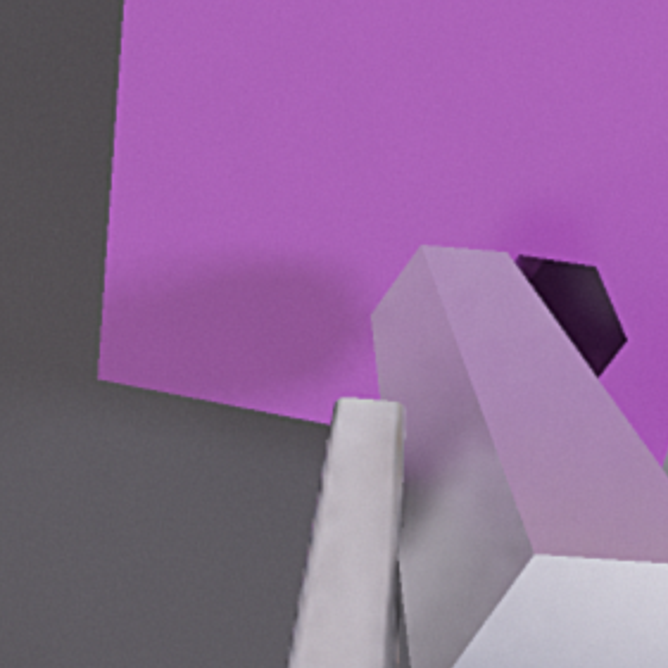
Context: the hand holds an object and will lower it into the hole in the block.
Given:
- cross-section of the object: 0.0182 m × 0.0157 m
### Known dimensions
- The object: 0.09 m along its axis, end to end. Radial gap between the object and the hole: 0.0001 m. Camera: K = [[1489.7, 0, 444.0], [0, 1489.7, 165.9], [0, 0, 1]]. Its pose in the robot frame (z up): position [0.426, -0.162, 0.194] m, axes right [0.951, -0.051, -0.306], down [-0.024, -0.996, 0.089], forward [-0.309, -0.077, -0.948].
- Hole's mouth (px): (550, 327)
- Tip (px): (456, 322)
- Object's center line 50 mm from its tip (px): (511, 463)
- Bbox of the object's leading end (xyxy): [375, 245, 537, 397]
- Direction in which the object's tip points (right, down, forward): [-0.07, -0.10, 0.99]
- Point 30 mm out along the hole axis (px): (476, 386)
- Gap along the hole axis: 18.9 mm
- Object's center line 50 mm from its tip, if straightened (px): (254, 449)
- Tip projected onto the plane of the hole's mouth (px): (504, 291)

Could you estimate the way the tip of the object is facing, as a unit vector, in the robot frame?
[-0.37, 0.03, -0.93]

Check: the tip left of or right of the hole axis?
Left

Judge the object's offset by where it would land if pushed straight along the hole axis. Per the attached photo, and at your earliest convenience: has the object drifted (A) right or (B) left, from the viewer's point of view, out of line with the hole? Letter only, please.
B

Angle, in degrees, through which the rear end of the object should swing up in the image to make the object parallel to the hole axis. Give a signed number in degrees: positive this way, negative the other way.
0

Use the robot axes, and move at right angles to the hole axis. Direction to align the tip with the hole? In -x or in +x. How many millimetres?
+x, 5.3 mm

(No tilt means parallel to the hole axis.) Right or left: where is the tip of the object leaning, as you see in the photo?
left

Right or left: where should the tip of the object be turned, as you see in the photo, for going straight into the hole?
right

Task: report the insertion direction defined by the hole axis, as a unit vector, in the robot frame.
[0.00, 0.00, -1.00]

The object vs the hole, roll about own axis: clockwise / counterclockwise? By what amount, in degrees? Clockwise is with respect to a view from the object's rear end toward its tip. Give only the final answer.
0°

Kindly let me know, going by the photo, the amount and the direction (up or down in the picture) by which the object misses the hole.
Up, 3.9 mm

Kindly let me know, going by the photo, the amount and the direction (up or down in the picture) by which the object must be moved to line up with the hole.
Down, 3.9 mm

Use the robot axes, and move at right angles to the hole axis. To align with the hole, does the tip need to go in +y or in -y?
-y
